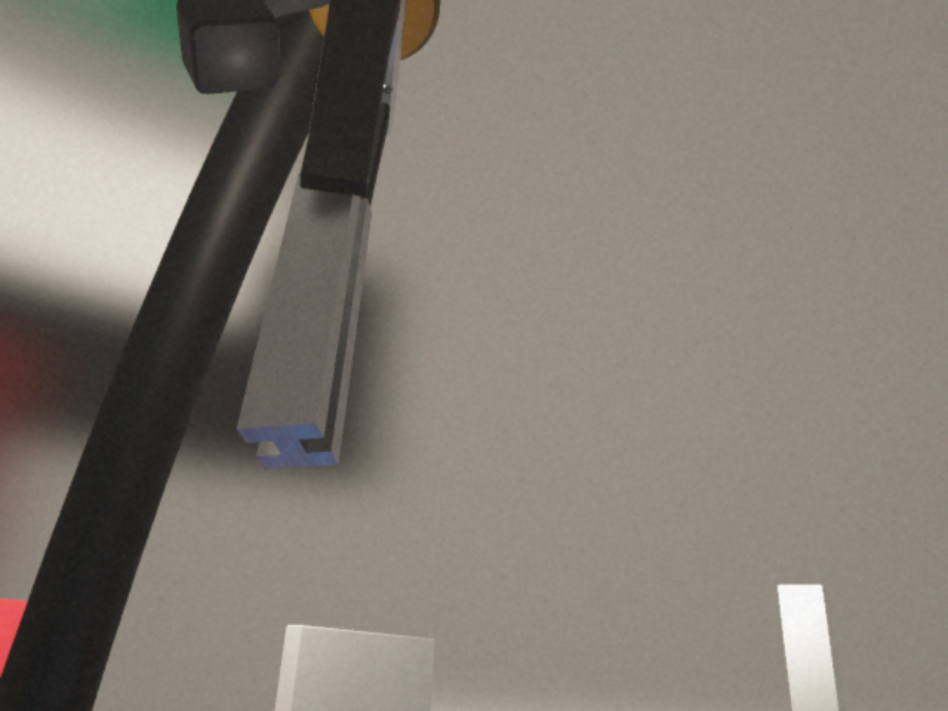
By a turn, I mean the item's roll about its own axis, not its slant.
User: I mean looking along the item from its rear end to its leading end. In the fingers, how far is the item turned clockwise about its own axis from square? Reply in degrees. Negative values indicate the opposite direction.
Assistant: 17
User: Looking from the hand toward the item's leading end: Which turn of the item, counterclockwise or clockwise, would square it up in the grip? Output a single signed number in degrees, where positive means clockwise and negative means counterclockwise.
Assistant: -17
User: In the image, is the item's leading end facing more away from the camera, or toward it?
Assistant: toward
